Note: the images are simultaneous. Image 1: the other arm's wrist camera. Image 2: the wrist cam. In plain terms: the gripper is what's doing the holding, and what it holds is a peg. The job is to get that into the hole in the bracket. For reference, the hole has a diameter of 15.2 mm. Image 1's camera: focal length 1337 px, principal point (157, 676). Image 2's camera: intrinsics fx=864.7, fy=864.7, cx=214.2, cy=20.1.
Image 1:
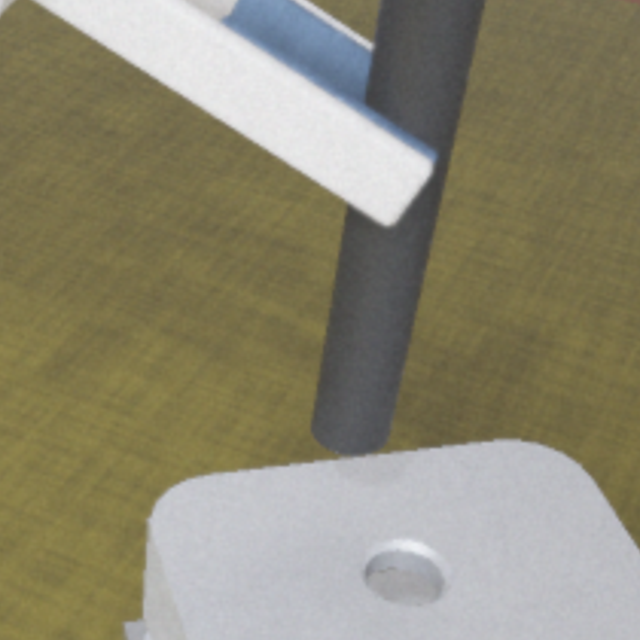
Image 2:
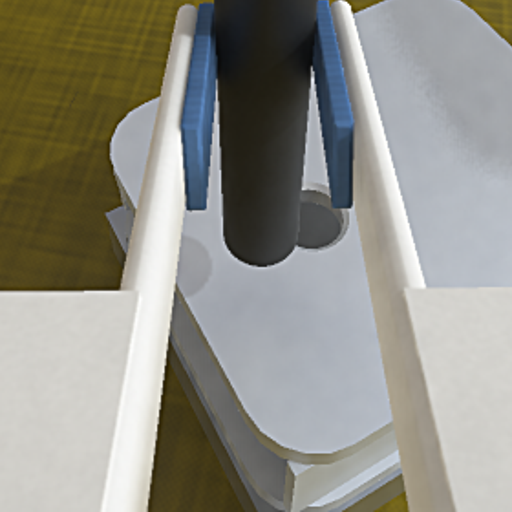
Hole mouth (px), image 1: (405, 572)
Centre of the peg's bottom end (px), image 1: (349, 435)
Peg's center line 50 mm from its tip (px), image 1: (397, 183)
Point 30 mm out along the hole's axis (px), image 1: (438, 448)
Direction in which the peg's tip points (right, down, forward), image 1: [-0.04, 0.65, 0.76]
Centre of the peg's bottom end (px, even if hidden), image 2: (260, 235)
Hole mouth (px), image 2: (309, 215)
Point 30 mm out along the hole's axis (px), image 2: (317, 136)
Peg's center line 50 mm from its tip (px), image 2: (264, 69)
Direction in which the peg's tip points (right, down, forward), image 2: [0.03, 0.69, 0.72]
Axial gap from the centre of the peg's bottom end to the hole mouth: 19.7 mm
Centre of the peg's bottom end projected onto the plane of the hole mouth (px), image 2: (259, 282)
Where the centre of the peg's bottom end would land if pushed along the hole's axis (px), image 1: (333, 514)
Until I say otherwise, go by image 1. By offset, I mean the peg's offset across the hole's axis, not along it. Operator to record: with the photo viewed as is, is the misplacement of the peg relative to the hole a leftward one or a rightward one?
Leftward
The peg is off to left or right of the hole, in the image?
Left
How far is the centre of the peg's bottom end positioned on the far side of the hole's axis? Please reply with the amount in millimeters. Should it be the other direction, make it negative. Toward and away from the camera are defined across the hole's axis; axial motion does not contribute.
12.0
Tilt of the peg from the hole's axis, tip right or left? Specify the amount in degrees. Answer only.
0°
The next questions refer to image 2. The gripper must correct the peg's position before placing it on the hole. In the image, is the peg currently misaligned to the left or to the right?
To the left
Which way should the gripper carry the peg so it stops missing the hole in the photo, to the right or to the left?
It should carry it to the right.
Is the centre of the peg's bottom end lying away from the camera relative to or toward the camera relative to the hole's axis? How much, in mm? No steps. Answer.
Toward, 17.2 mm
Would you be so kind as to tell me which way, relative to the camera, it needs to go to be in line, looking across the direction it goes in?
Away from the camera
